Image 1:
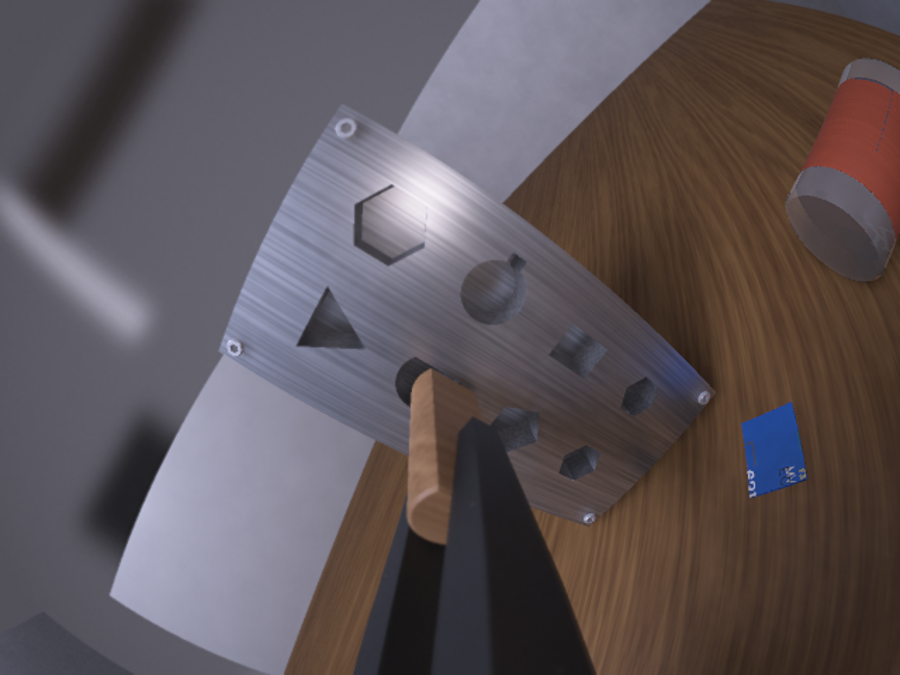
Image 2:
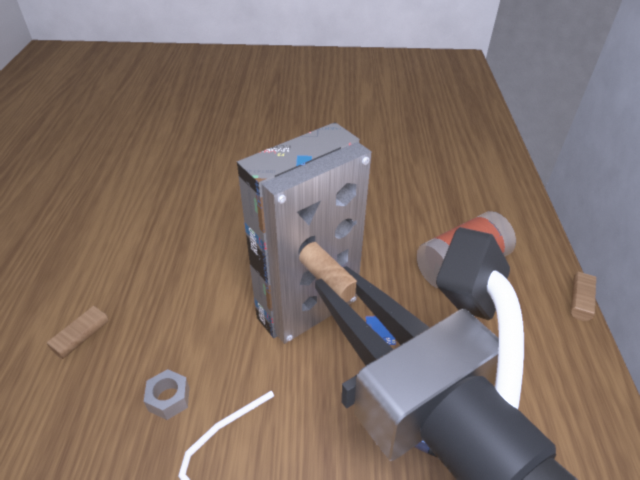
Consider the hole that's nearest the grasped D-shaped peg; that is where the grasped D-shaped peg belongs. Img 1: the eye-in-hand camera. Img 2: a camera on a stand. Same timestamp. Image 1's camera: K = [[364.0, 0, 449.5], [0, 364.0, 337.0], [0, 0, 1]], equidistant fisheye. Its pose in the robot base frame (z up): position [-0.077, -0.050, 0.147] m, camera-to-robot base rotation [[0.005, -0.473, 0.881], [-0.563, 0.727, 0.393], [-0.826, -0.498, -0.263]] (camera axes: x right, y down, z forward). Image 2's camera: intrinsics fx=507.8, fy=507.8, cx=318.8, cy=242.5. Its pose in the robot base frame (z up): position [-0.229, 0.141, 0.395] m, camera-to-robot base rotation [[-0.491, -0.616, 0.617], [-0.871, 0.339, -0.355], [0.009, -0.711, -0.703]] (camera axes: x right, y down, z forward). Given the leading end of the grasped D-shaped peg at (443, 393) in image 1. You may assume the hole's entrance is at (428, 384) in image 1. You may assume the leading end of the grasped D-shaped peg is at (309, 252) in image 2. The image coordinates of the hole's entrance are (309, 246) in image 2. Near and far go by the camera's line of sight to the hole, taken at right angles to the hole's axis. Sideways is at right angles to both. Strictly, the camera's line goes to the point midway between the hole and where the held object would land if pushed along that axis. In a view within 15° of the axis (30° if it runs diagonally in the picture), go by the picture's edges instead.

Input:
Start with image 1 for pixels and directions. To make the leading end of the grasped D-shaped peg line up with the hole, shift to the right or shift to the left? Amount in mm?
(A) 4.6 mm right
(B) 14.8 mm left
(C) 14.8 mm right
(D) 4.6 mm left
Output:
D

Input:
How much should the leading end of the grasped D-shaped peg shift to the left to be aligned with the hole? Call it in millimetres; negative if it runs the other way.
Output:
4.6
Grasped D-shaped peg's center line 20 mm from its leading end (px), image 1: (447, 431)

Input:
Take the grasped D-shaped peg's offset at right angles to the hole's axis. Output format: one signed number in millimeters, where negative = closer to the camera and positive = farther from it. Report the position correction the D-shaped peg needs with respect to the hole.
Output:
-3.7

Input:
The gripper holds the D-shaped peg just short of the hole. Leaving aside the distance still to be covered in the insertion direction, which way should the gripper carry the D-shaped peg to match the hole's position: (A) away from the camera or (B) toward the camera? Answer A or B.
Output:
B
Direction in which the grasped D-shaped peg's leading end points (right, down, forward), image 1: [-0.07, -0.37, 0.93]
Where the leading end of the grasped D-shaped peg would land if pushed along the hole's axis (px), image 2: (309, 252)
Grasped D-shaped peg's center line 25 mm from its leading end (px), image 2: (328, 271)
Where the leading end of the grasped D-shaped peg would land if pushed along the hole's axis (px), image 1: (443, 393)
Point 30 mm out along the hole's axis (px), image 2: (333, 269)

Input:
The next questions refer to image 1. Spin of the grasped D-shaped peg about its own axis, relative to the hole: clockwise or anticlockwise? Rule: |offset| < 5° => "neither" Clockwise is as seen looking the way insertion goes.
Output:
neither

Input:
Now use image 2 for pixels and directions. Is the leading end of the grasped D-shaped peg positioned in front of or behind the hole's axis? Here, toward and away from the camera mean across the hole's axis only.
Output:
Behind

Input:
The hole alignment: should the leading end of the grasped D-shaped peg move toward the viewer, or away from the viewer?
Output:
Toward
